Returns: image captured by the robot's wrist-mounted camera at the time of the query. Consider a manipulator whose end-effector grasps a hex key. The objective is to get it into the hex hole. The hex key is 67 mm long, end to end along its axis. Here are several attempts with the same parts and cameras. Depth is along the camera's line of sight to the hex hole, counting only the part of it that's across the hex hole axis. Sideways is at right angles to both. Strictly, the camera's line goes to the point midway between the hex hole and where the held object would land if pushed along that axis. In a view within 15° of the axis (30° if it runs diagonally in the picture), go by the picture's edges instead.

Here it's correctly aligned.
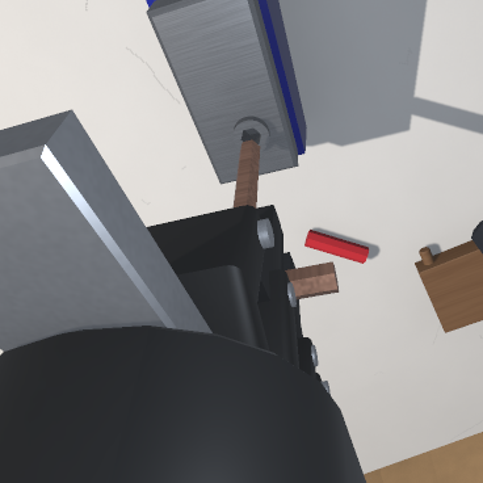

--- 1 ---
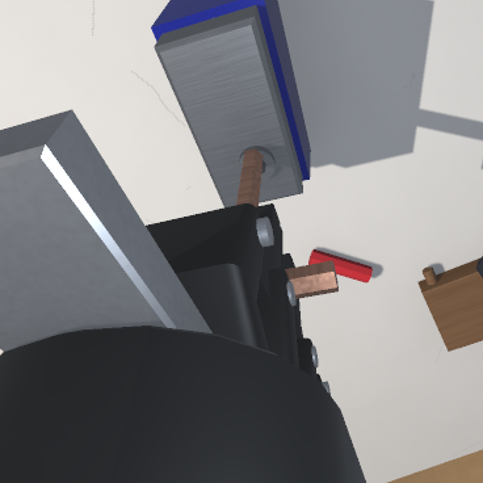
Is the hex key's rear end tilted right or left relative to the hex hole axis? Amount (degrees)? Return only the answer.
Left, 0.9°
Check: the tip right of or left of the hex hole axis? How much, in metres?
Left, 0.001 m
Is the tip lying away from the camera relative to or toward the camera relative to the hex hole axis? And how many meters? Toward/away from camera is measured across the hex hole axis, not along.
Toward, 0.004 m
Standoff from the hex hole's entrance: 0.001 m

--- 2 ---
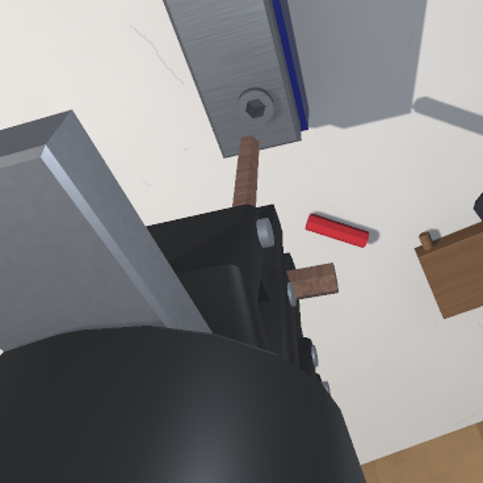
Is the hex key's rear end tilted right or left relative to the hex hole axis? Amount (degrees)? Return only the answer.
Right, 0.5°
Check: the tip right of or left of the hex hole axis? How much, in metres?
Left, 0.001 m
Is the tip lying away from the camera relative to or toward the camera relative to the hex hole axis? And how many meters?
Away, 0.005 m
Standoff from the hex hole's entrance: 0.015 m

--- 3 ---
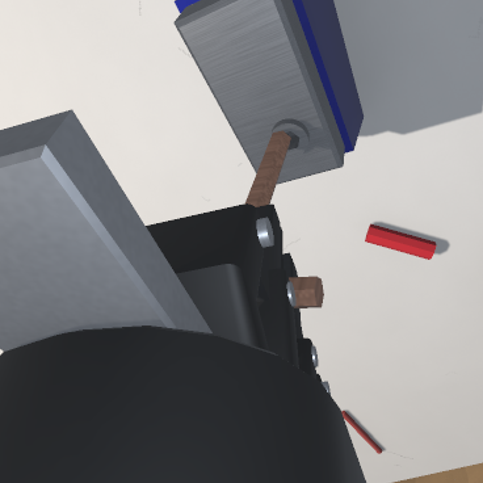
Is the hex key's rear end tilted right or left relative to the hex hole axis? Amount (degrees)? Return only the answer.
Left, 3.5°
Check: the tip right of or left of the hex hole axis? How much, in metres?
Left, 0.003 m
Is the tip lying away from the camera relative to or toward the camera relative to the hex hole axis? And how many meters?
Toward, 0.001 m
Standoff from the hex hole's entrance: 0.001 m

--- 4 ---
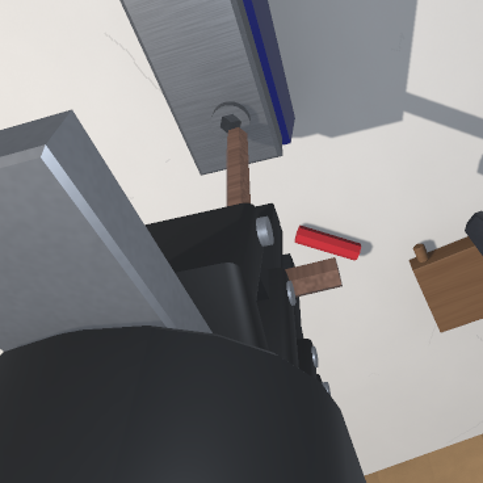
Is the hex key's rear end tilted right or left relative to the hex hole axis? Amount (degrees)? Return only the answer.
Right, 5.2°
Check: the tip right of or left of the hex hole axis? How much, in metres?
Right, 0.002 m
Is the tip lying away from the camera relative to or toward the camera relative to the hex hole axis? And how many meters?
Away, 0.002 m
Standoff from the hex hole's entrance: 0.002 m

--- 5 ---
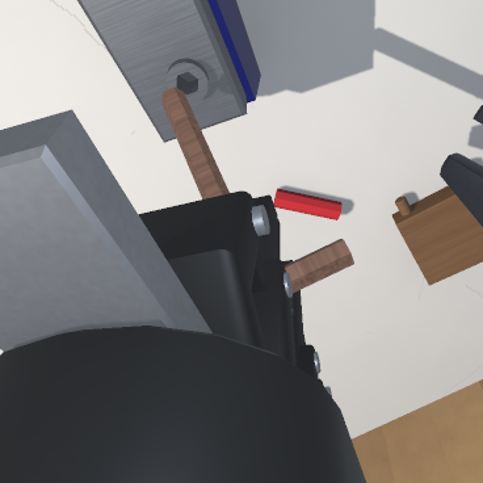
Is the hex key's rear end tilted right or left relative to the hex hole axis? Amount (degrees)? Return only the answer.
Right, 23.9°
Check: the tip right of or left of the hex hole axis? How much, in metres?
Left, 0.004 m
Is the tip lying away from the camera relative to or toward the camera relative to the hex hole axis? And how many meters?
0.000 m
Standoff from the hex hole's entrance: 0.010 m

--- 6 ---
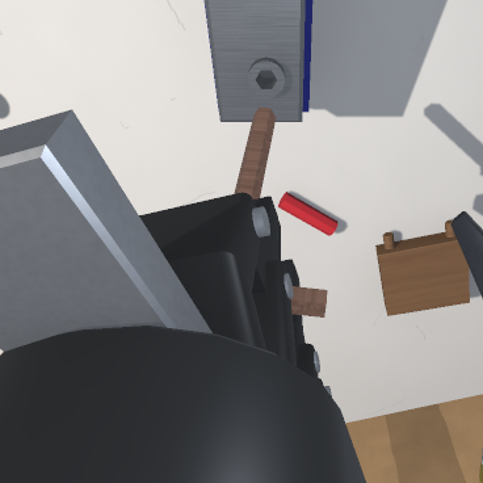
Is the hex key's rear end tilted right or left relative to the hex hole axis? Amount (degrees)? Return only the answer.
Left, 3.7°
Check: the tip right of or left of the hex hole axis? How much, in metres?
Right, 0.001 m
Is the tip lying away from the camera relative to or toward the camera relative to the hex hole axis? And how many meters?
Away, 0.002 m
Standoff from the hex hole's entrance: 0.020 m

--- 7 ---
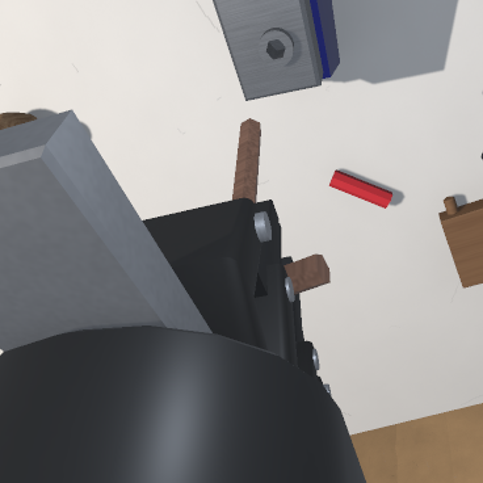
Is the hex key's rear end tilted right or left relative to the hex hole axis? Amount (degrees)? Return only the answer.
Right, 8.8°
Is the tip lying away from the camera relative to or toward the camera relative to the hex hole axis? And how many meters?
Away, 0.010 m
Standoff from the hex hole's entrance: 0.036 m
